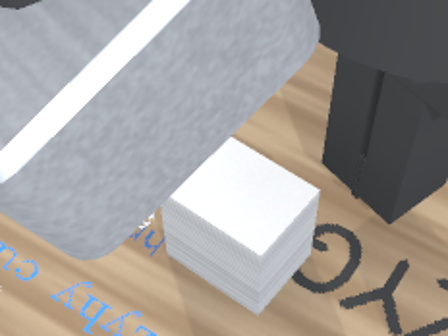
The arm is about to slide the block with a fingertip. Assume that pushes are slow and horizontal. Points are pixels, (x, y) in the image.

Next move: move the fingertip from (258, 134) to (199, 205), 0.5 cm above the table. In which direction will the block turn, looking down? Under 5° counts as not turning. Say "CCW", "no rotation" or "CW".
CCW
